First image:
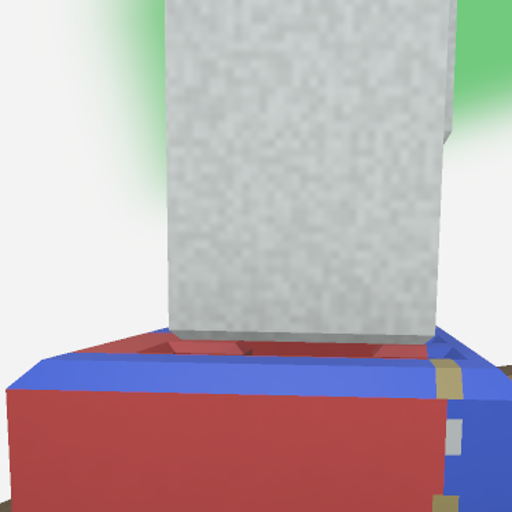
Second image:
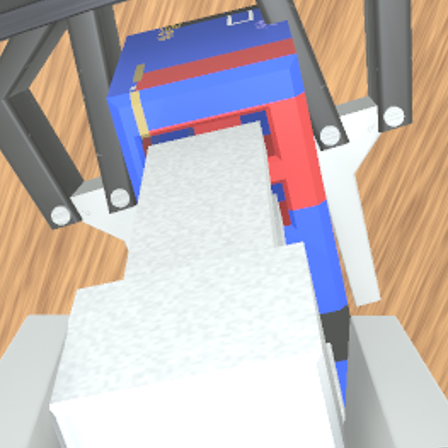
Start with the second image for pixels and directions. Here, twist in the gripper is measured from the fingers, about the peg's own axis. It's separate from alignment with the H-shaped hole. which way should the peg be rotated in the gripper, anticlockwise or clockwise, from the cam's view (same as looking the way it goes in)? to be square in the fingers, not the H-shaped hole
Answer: clockwise
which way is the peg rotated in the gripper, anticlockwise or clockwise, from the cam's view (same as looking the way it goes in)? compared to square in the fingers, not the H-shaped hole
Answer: anticlockwise
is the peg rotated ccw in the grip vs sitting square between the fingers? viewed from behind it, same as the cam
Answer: yes
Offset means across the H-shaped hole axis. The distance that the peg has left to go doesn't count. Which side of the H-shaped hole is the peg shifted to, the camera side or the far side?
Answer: The camera side, 1 mm.
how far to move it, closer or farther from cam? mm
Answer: farther, 1 mm
